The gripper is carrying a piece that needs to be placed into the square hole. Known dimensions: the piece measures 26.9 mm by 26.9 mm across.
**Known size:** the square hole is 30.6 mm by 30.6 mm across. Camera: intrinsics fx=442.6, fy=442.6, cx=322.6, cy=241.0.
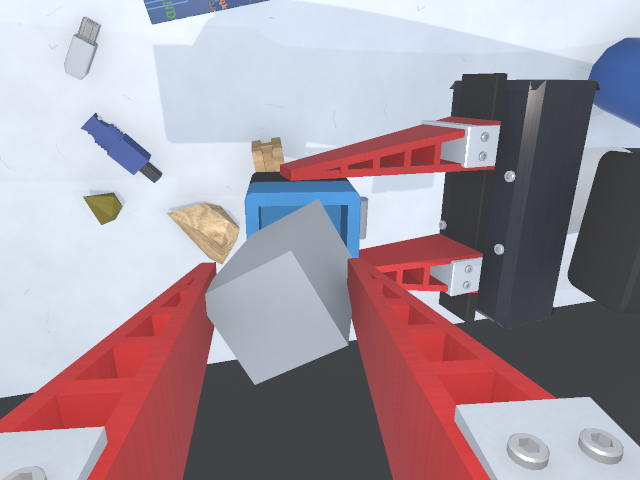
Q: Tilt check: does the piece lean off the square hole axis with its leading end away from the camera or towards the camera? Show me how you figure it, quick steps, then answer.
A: Leading end at (304, 250)
30 mm back along its center line: (287, 287)
If it were straight, that would be at (310, 287)
The difference has a component of 3.1 px towards the camera
At about 3.25 px/mm, that's 3.1 / 3.25 = 1.0 mm
Its back end leans asin(1.0 / 30) = 2° that way, so its leading end points away from the camera
Answer: Away

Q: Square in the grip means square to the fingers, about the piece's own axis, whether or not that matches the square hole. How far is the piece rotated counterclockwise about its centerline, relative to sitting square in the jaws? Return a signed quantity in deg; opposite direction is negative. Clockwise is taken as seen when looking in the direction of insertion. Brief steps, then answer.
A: Across its leading end, its midline runs from (284, 216) to (323, 282)
Square in the fingers, that would run from (303, 212) to (304, 286)
So it's rolled about 30° counterclockwise
Answer: 30

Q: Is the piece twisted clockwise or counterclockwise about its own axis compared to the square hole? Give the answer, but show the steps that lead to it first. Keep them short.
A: Across its leading end, its midline runs from (284, 216) to (323, 282)
Matched to the square hole, that would run from (303, 212) to (304, 286)
So it's rolled about 30° counterclockwise
Answer: Counterclockwise

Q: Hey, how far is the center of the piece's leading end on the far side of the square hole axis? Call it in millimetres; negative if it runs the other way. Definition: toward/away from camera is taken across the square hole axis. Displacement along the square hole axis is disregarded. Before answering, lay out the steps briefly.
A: Leading end at (304, 250), square hole at (303, 247)
Gap along the axis ≈ 4.0 mm
Pushed straight in, it lands at (303, 246)
Its miss has a component of 1.5 px towards the camera
Scale that way ≈ 2.67 px/mm
Offset = 1.5 / 2.67 = 0.6 mm
Answer: -0.6

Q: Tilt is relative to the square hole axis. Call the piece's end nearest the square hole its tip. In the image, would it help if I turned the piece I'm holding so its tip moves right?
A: No

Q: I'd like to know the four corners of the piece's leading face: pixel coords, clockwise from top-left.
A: (251, 234), (318, 198), (357, 266), (290, 297)

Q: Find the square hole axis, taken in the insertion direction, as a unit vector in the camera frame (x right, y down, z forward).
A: [-0.10, -0.33, 0.94]

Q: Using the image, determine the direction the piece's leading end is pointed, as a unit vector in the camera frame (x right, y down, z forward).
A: [0.12, -0.32, 0.94]

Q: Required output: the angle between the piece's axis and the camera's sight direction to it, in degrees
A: 22

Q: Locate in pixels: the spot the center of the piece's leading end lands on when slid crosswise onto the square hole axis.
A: (304, 251)
